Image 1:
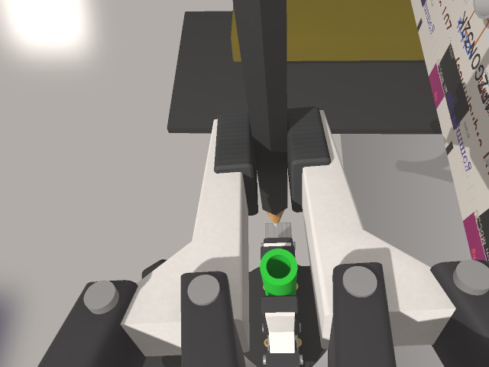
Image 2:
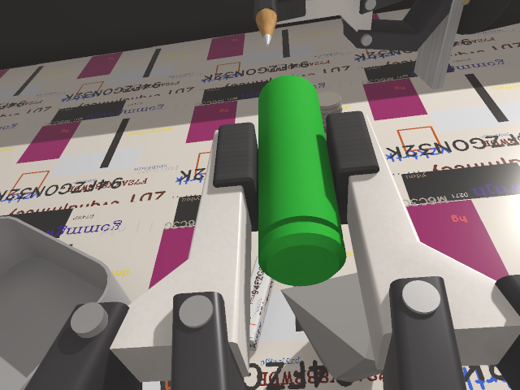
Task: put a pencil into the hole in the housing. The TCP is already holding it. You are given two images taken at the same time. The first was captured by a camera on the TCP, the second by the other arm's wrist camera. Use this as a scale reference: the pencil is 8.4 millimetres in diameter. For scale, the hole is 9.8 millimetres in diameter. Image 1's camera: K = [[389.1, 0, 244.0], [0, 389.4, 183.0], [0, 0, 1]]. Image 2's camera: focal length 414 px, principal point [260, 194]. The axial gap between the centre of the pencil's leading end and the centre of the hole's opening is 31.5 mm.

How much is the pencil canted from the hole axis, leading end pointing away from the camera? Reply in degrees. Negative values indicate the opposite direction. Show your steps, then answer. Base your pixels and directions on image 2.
Leading end at [267, 44]
30 mm back along its center line: [266, 4]
If it were straight, that would be at [266, 4]
The difference has a component of 0.0 px closer to the camera
At about 2.9 px/mm, that's 0.0 / 2.9 = 0.0 mm
Its back end leans asin(0.0 / 30) = 0° that way
So: 0
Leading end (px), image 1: [276, 225]
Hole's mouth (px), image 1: [278, 266]
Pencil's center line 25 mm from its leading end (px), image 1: [273, 191]
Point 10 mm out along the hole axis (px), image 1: [278, 258]
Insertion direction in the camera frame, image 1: [0.10, 0.47, 0.88]
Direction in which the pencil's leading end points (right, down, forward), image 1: [0.10, 0.47, 0.88]
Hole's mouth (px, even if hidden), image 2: [288, 101]
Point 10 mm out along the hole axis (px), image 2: [286, 80]
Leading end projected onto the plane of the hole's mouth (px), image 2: [269, 104]
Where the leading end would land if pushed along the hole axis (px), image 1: [278, 254]
